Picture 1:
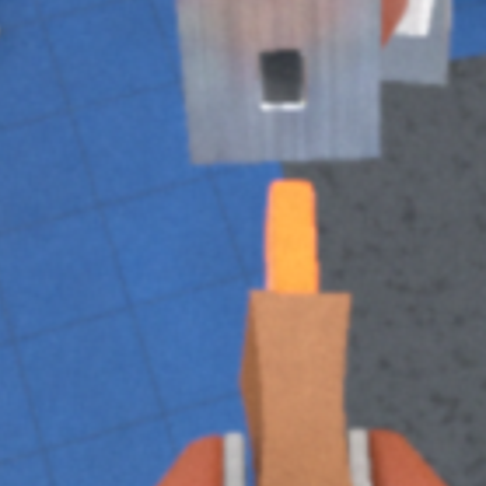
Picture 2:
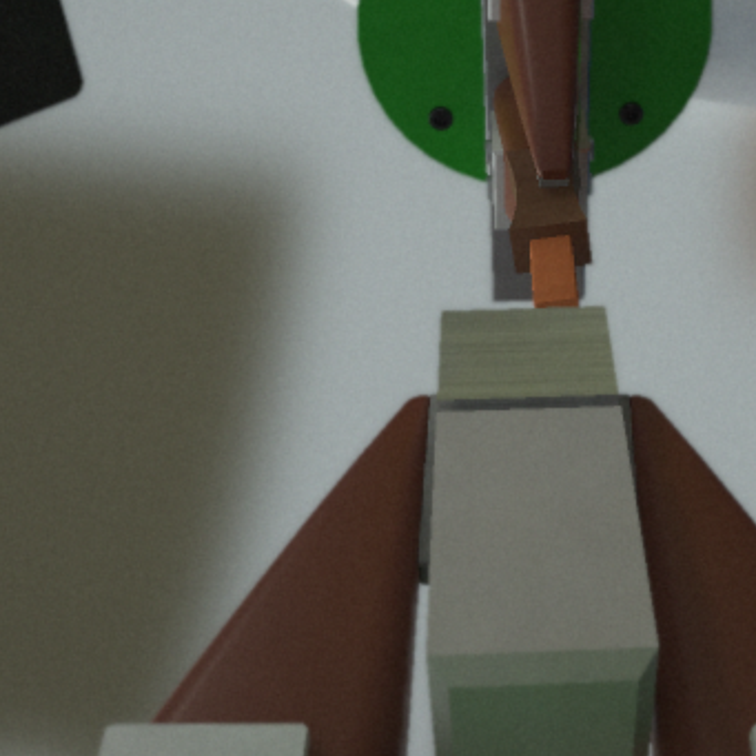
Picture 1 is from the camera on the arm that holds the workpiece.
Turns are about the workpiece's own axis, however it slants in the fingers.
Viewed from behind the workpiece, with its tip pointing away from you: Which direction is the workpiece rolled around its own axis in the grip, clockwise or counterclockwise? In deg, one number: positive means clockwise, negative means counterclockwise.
7
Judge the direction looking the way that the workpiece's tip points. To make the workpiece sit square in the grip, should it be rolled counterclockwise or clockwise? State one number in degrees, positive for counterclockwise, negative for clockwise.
7
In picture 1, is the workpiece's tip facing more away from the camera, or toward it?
Away
